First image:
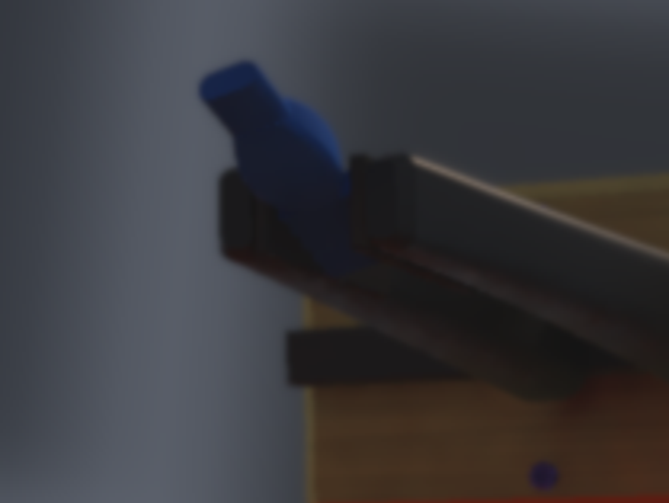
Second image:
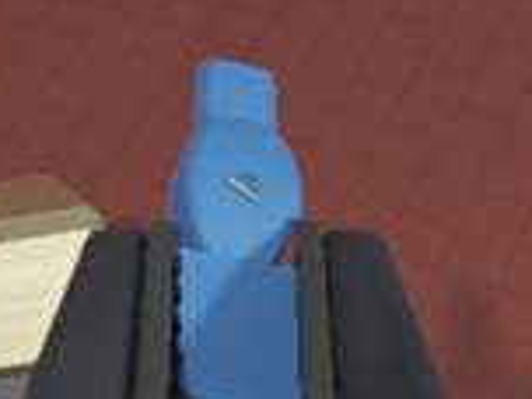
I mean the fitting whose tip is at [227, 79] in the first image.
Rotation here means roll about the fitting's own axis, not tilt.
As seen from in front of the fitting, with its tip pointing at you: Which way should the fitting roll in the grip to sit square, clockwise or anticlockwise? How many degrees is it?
17 degrees clockwise

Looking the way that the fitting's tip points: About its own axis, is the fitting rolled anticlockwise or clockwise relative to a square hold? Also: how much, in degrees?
17 degrees clockwise

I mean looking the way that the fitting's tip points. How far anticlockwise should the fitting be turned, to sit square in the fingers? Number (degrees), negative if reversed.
+17

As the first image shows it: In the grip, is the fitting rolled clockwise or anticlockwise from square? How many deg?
17 degrees anticlockwise
